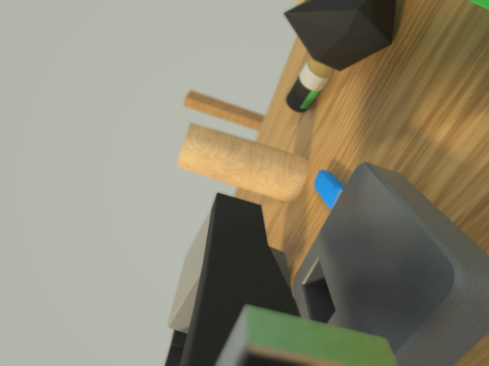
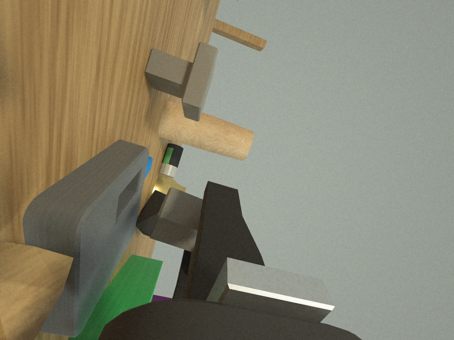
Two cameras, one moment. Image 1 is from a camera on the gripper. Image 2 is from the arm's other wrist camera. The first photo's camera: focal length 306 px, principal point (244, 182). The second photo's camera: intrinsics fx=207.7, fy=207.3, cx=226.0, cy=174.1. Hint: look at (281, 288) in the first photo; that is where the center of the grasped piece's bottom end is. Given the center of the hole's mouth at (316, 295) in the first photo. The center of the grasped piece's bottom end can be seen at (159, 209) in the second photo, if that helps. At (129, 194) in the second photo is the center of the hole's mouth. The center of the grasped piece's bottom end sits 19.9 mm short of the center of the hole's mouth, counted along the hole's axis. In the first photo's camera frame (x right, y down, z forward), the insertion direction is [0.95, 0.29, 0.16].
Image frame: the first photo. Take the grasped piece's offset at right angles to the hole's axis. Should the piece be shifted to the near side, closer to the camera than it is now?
No

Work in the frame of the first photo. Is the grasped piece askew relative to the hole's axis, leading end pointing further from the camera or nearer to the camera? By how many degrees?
further, 5°

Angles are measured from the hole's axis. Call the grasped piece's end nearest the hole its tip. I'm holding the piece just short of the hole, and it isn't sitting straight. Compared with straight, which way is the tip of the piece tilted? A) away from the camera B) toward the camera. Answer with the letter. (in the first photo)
A

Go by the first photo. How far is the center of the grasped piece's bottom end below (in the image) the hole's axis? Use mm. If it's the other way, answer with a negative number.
1

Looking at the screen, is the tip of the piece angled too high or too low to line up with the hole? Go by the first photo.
Too low

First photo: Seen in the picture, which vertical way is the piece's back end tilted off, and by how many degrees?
Up, 6°
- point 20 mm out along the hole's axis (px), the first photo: (278, 285)
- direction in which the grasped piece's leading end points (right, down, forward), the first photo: [0.89, 0.41, 0.20]
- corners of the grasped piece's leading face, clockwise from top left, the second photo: (169, 188), (157, 216), (149, 234), (161, 205)
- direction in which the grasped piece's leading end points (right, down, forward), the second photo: [-0.89, -0.39, -0.23]
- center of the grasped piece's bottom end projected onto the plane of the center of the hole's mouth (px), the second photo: (126, 201)
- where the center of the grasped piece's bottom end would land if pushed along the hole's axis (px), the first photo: (320, 297)

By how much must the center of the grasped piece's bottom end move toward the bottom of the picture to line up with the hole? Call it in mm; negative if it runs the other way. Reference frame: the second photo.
-5

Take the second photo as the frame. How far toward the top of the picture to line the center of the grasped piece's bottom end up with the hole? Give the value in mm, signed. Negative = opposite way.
5
